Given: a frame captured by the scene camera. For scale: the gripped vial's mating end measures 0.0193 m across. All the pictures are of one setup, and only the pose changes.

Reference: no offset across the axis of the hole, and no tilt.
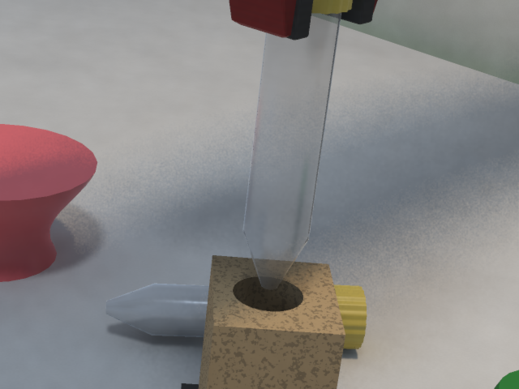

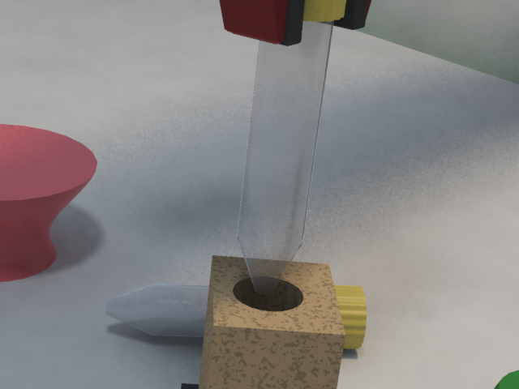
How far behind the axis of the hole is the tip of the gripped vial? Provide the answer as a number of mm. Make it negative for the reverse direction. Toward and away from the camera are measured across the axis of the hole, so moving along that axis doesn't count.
1
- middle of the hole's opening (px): (268, 293)

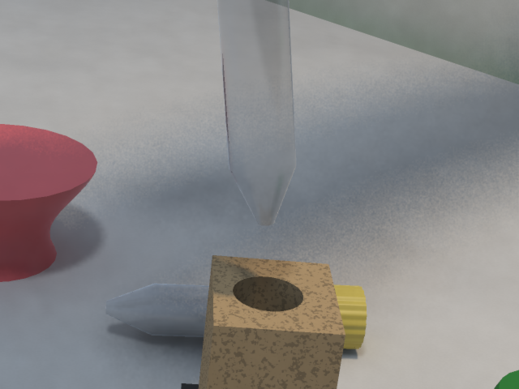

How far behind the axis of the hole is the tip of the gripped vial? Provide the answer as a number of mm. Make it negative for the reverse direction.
2
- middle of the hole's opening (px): (268, 293)

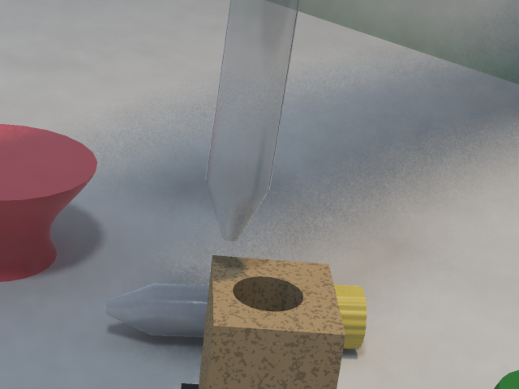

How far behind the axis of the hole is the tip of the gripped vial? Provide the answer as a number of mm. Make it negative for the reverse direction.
11
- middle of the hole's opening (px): (268, 293)
